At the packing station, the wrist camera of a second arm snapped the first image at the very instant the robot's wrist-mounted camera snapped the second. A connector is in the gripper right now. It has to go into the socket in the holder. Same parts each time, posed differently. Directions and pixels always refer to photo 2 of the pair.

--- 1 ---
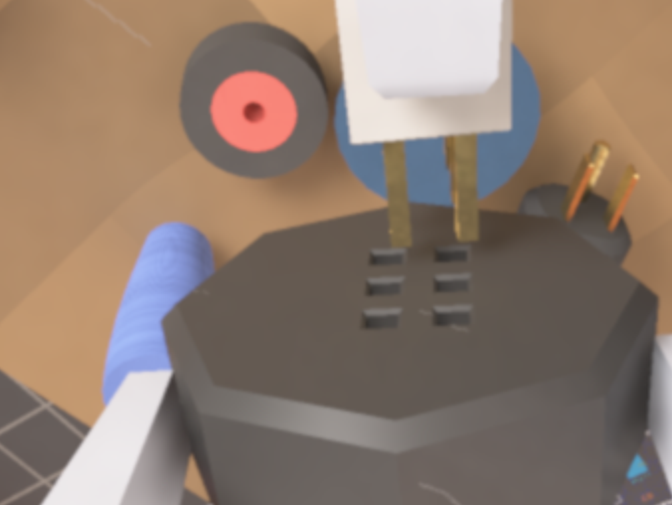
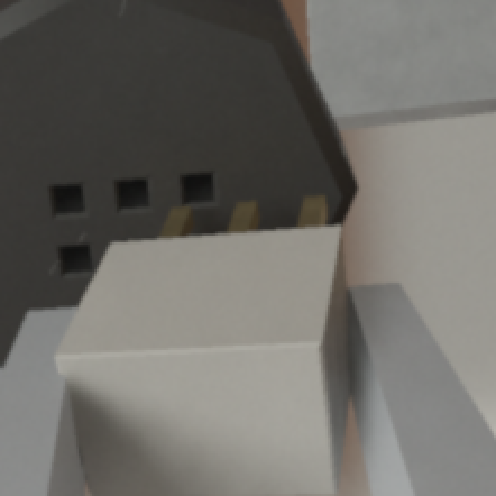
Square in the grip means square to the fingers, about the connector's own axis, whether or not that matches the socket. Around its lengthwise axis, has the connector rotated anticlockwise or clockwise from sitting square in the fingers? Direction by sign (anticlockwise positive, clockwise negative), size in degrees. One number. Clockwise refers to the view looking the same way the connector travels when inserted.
5
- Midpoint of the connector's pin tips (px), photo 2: [252, 241]
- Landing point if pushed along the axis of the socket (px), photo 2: [250, 226]

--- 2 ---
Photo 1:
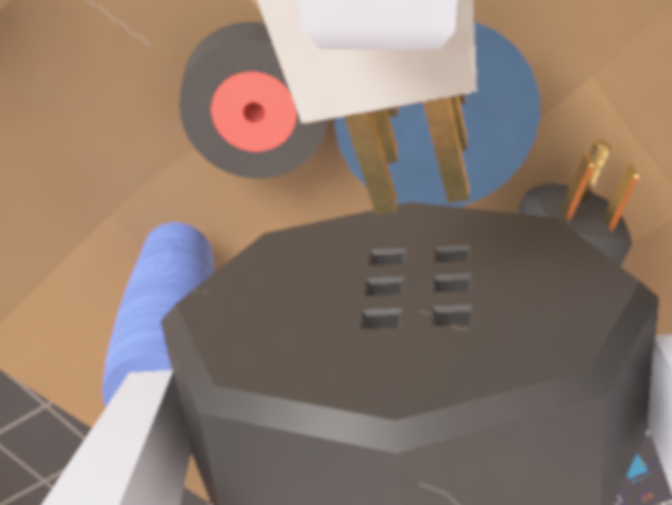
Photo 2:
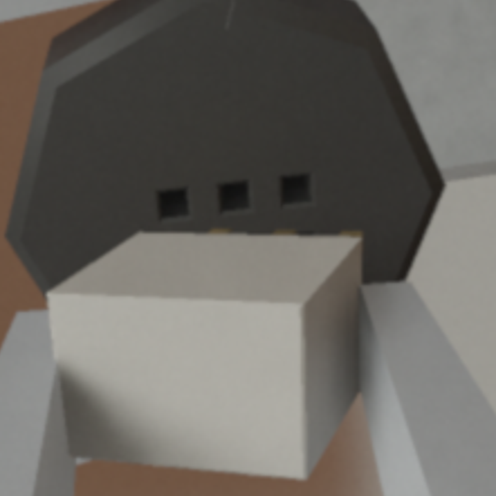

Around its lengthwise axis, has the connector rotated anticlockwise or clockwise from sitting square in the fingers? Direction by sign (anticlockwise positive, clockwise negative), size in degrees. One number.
-1
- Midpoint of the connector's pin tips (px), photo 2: [287, 272]
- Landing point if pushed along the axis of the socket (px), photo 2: [276, 230]

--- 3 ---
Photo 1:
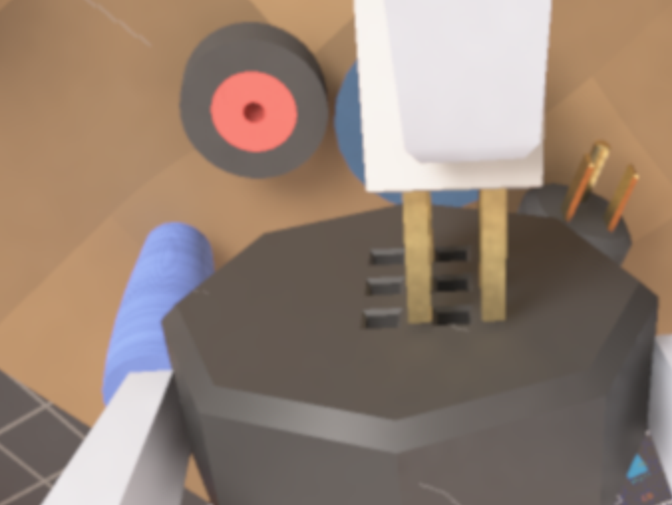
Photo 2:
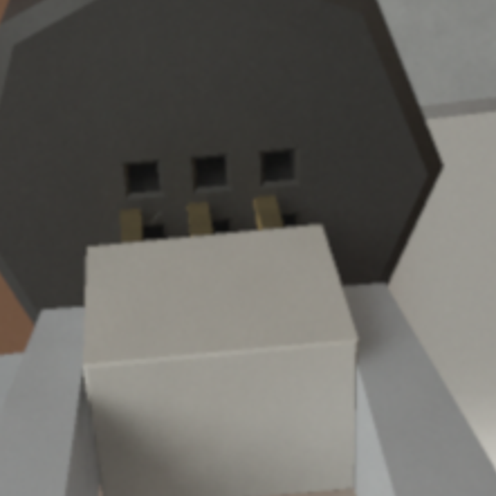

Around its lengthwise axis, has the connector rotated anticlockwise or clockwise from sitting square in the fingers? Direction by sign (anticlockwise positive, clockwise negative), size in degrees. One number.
0
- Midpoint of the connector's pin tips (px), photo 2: [200, 242]
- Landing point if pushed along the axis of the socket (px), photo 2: [200, 240]

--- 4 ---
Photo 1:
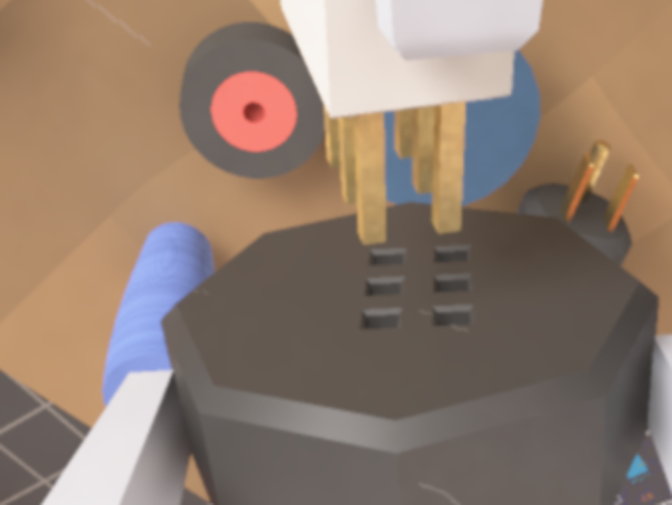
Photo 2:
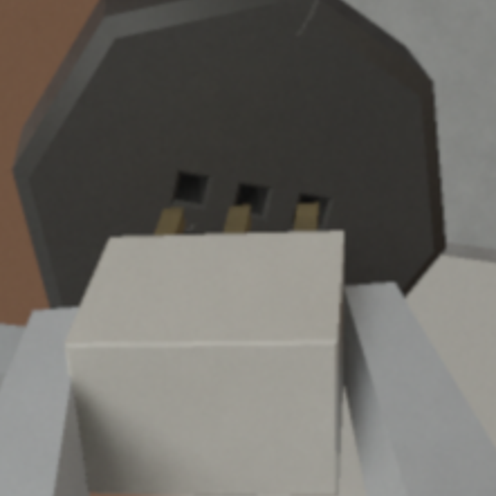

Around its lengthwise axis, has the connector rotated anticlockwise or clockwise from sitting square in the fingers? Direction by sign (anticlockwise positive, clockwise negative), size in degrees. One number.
0
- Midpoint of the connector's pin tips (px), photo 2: [242, 246]
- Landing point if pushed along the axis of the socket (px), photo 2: [235, 210]

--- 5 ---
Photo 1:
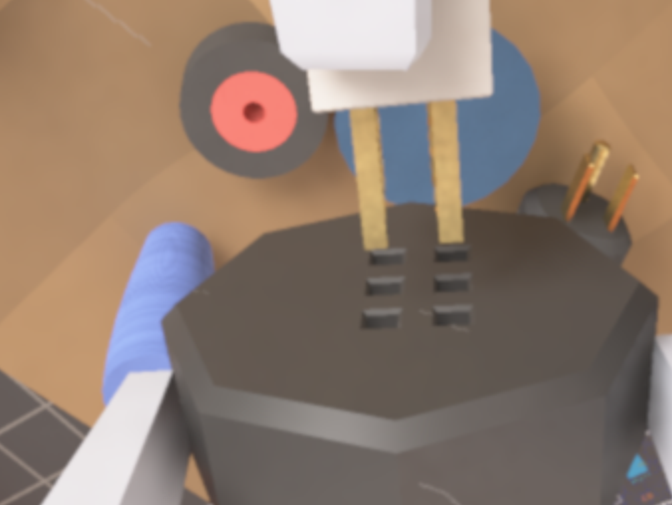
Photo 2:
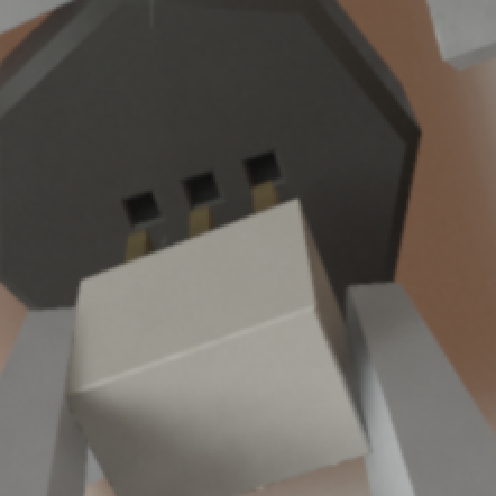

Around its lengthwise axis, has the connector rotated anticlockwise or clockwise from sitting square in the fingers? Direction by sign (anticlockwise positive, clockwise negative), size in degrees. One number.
18
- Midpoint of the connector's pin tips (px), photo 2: [214, 246]
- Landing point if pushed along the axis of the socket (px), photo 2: [213, 215]
